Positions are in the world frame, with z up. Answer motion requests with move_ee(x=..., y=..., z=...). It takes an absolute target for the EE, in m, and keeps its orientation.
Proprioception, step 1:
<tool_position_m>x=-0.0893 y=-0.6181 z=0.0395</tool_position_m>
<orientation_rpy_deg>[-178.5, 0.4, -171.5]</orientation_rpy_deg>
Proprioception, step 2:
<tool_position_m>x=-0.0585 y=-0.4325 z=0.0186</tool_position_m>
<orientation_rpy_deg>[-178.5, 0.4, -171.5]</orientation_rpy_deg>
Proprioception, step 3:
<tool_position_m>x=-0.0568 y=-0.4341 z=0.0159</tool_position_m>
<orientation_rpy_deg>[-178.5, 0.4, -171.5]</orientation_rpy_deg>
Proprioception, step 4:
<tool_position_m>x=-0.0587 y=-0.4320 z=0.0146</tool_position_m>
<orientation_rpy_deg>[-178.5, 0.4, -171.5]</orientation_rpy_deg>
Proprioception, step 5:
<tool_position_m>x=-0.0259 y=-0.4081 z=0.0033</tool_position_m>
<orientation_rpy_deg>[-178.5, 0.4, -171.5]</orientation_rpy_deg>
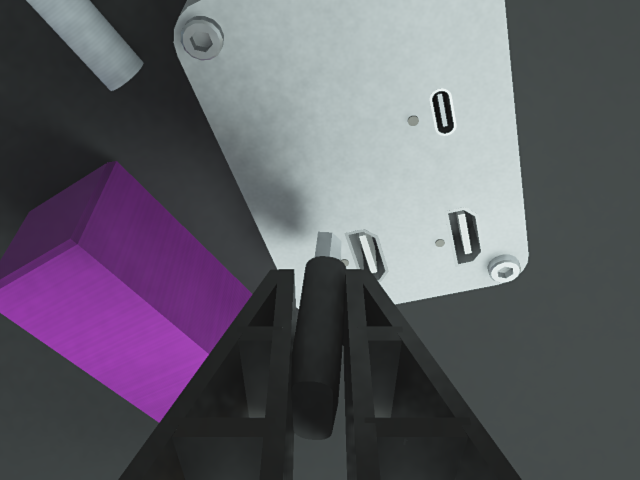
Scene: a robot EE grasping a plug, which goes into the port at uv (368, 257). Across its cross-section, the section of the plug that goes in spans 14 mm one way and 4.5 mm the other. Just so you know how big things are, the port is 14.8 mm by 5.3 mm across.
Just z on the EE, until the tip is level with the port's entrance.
move_ee(x=-0.0259, y=-0.4081, z=-0.0061)
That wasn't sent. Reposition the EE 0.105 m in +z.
move_ee(x=-0.0259, y=-0.4081, z=0.1083)
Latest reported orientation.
[-178.5, 0.4, -171.5]
